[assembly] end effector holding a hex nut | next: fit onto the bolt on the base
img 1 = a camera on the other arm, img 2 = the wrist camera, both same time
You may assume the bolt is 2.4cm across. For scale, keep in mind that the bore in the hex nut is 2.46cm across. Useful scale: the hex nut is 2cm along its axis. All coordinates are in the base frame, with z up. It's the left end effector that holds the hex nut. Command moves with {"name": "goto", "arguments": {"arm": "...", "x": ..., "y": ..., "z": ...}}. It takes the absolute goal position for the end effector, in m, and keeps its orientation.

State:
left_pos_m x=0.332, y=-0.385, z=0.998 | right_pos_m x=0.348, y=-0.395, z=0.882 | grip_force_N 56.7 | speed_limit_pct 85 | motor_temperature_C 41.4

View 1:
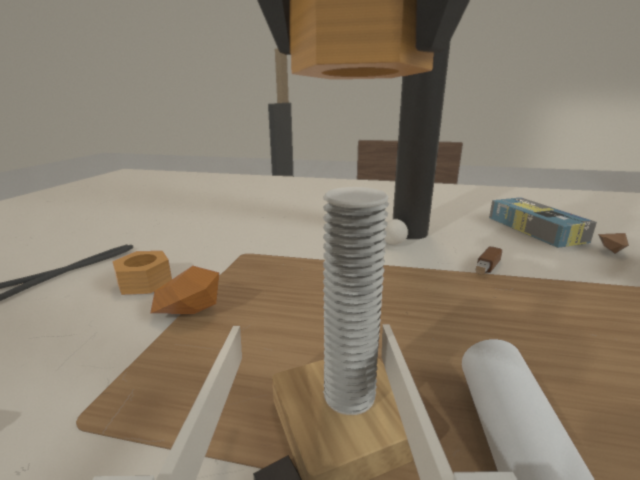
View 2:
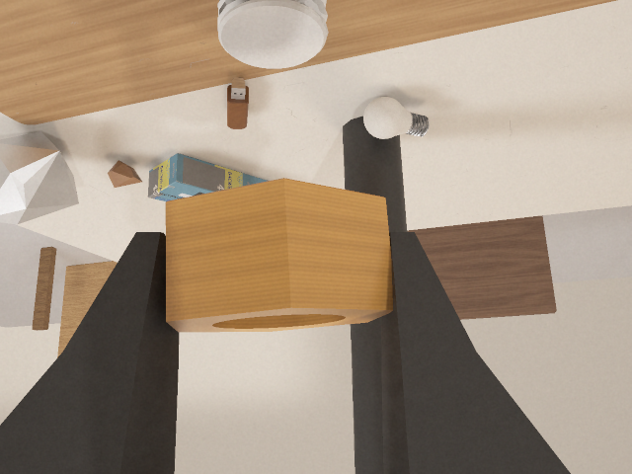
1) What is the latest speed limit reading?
85%
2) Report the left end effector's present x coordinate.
0.332 m
